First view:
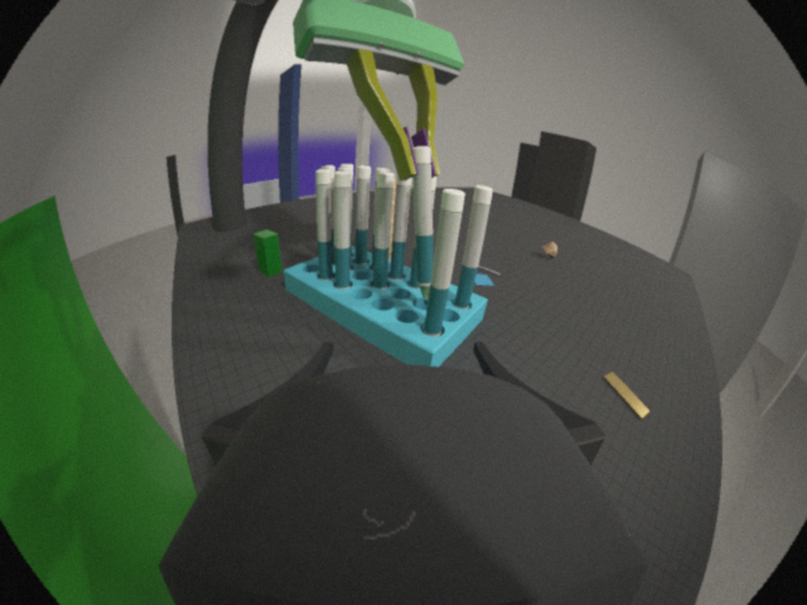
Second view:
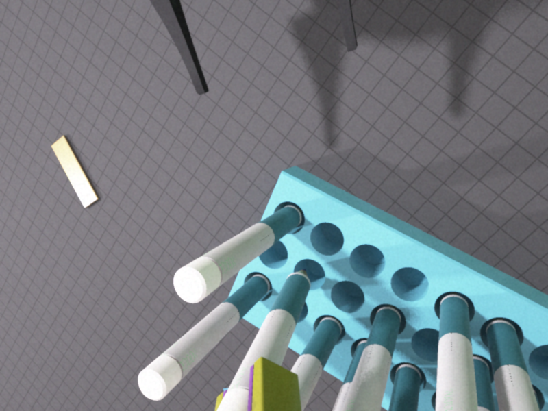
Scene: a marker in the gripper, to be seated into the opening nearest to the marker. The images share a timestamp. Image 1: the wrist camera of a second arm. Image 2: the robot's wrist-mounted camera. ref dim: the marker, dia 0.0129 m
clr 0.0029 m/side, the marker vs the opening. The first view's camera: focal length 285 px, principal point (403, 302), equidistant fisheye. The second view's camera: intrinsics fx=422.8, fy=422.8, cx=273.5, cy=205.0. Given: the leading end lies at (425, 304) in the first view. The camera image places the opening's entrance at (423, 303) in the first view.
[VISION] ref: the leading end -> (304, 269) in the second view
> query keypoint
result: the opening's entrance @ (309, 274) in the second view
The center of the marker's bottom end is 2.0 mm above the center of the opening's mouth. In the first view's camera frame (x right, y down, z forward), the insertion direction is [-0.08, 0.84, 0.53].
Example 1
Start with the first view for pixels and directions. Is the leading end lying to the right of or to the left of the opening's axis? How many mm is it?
Right, 2 mm
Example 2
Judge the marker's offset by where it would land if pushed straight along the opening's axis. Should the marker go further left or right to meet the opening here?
left
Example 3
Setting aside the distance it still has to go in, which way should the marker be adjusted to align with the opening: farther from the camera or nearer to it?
Farther
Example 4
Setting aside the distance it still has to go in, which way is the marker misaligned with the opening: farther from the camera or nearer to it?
Nearer
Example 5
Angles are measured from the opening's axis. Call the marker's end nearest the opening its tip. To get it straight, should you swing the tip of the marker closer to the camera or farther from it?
farther
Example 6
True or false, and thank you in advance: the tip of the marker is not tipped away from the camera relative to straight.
True
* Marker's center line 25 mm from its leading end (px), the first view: (425, 276)
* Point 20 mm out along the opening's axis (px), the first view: (426, 282)
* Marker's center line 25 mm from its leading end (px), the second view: (296, 288)
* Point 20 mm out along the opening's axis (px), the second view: (297, 288)
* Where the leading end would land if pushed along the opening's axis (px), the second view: (305, 268)
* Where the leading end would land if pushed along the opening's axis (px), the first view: (425, 306)
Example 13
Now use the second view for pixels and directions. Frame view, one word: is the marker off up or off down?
up
